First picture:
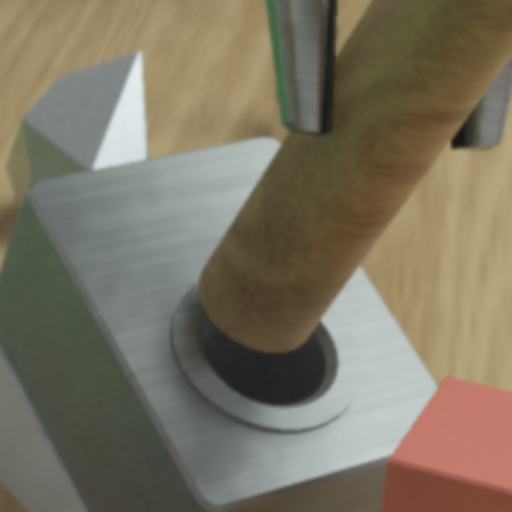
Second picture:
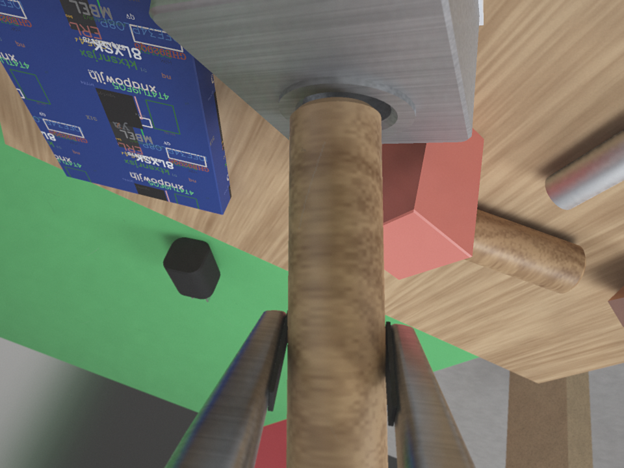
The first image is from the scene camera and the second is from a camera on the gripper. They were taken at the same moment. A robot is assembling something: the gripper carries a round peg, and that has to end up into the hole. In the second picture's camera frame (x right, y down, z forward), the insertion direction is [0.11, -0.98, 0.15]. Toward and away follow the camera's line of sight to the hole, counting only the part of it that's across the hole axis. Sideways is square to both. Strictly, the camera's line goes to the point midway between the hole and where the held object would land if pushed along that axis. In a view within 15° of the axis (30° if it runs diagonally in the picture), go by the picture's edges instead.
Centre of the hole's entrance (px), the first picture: (268, 347)
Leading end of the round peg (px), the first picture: (252, 307)
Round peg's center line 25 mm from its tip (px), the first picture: (304, 230)
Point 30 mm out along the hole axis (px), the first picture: (316, 253)
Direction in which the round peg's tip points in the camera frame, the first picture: [-0.39, 0.58, 0.72]
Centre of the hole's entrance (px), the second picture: (346, 114)
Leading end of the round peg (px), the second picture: (335, 113)
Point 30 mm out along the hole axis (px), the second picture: (335, 212)
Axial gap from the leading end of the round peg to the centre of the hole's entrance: 0.0030 m
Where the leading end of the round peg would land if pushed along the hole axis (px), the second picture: (336, 103)
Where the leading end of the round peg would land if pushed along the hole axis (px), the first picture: (248, 316)
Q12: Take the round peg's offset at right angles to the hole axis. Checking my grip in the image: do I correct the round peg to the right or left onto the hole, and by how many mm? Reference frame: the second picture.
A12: Right, 3.2 mm
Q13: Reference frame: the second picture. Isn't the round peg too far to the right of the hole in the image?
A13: No
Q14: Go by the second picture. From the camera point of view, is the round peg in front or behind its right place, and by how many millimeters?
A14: In front, 7.6 mm
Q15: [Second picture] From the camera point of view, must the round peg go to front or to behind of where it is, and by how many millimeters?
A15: To behind, 7.6 mm
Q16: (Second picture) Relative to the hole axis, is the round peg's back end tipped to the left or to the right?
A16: Right
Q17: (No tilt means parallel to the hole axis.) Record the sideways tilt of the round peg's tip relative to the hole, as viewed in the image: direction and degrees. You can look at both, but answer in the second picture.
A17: Left, 6.2°
